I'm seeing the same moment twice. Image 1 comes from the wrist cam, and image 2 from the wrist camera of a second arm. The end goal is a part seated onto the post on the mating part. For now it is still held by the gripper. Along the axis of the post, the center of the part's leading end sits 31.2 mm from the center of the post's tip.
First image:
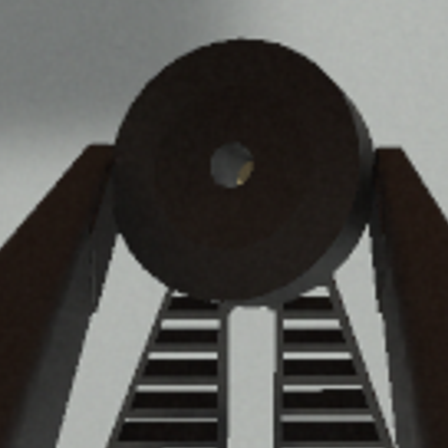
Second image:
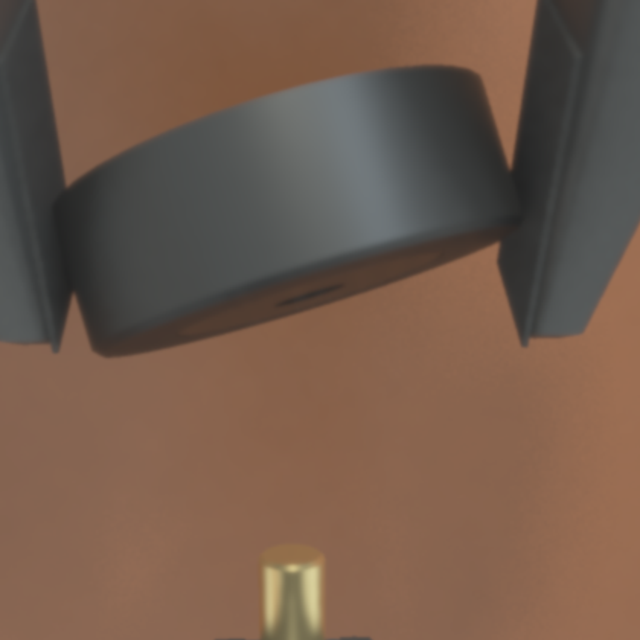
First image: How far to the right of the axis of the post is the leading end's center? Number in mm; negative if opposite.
+2.3
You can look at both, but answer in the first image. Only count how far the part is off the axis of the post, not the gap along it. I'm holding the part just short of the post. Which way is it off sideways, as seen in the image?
Right.
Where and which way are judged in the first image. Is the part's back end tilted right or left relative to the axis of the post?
left
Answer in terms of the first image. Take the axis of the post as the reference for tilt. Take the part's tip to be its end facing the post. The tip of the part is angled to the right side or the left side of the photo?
It is angled to the right side.
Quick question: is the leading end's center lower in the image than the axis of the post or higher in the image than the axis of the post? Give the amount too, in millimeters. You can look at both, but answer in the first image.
0.6 mm lower
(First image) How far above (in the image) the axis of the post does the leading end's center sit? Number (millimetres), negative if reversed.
-0.6
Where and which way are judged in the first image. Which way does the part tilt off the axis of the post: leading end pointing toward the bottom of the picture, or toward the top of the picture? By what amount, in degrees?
12° down
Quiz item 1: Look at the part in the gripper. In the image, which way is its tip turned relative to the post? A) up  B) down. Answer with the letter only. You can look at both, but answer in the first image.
B
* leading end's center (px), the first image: (257, 179)
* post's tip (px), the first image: (251, 172)
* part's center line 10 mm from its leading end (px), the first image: (241, 170)
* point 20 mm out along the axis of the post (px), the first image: (248, 175)
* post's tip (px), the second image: (291, 554)
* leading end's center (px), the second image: (309, 295)
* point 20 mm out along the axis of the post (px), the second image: (289, 391)
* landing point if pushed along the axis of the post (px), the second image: (311, 555)
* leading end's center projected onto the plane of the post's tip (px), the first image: (261, 174)
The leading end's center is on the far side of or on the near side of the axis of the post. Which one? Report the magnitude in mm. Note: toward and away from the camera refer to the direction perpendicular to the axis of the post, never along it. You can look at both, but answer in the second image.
0.5 mm to the near side
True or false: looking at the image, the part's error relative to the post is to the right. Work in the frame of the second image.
True
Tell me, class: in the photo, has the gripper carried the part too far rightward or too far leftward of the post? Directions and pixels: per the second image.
It has carried it too far rightward.
